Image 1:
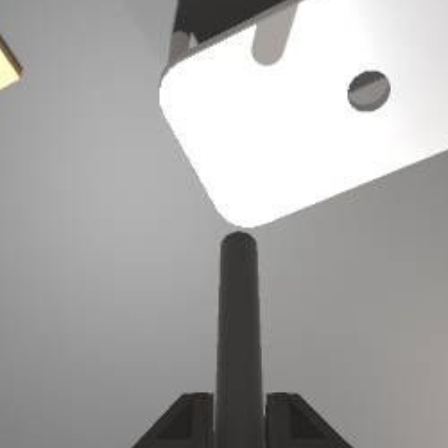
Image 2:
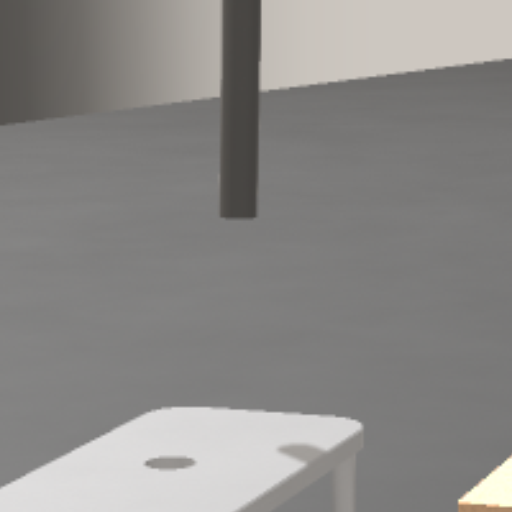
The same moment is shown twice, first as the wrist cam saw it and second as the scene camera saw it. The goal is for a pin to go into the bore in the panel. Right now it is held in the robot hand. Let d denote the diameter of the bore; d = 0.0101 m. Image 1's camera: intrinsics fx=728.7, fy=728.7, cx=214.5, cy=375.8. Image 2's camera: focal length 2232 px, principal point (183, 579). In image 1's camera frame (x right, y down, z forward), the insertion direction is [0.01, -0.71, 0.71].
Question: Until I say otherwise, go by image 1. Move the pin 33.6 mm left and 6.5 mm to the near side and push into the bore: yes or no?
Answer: No. That move goes the wrong way. Tilt the pin's tail end 2.4° to the far side, pivoting on its leading end. Shift the pin 33.6 mm right and 6.5 mm to the near side. Then guide it straight in.
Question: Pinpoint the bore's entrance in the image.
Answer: (368, 91)
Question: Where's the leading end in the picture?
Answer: (238, 247)
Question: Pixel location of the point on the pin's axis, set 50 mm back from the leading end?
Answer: (239, 421)
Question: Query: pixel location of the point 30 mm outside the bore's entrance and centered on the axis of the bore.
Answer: (389, 154)
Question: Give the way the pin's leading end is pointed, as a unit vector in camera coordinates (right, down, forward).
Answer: [0.02, -0.68, 0.73]
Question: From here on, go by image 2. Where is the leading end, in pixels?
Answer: (238, 216)
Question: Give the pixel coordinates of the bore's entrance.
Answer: (170, 463)
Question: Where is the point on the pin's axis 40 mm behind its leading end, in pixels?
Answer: (241, 11)
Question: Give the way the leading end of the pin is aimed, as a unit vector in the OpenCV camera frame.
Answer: [-0.01, 0.95, 0.32]
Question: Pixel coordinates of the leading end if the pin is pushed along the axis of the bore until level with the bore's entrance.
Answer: (242, 424)
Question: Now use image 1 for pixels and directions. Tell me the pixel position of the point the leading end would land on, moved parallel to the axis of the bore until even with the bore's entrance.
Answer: (235, 147)
